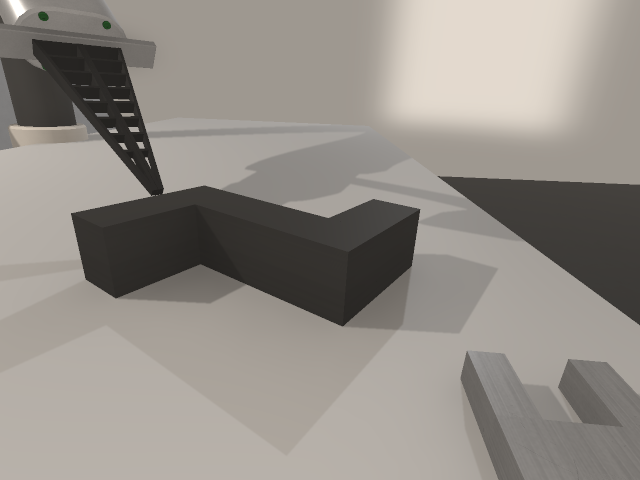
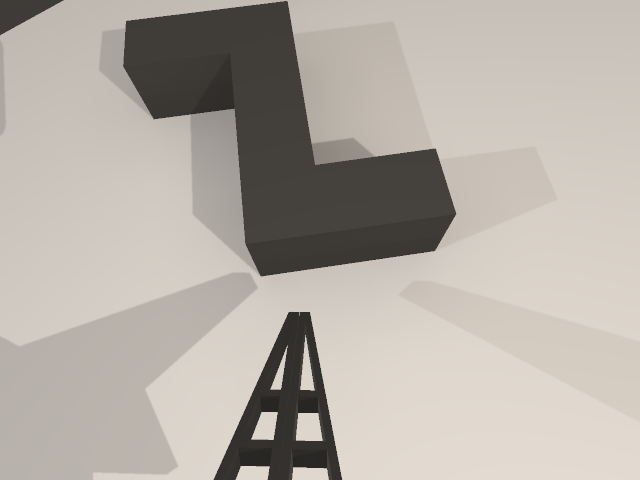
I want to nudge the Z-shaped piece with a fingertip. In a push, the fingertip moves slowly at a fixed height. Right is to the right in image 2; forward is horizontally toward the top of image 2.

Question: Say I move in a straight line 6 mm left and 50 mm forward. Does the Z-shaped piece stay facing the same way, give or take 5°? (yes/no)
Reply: yes

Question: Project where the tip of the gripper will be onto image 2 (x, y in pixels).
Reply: (285, 173)
